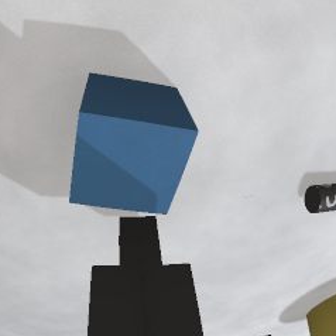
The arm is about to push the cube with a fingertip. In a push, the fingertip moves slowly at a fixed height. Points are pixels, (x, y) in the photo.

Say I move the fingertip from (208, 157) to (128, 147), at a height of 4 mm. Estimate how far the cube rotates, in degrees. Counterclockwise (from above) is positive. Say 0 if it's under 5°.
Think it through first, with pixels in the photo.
In the photo, it goes mostly left.
The center of mass is at (127, 141). Projected to the push's height, it's at (125, 123).
The push's line passes below the center of mass.
Pushing left, below the center of mass, turns it clockwise.
Answer: -37
